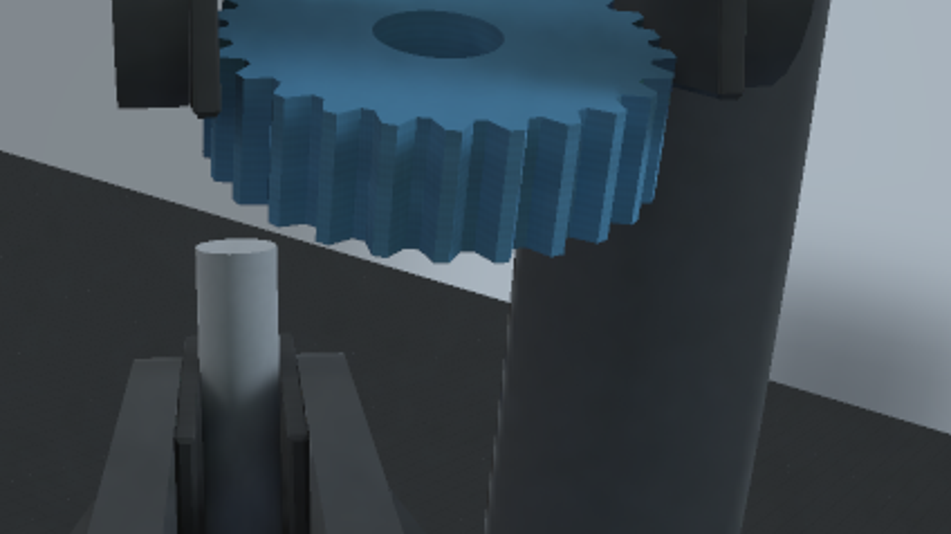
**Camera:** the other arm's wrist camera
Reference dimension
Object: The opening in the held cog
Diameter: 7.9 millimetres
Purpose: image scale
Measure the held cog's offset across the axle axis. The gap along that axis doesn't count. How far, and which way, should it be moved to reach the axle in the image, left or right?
13.5 mm left

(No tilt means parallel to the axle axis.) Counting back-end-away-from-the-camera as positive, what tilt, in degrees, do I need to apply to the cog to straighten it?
18 degrees

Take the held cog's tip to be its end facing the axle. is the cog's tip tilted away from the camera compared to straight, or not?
yes

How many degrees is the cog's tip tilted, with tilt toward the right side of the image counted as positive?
-4°

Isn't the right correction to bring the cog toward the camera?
No

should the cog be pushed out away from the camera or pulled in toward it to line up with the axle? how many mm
pushed out away from the camera, 28.7 mm

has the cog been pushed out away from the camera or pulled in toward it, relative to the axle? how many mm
pulled in toward the camera, 28.7 mm
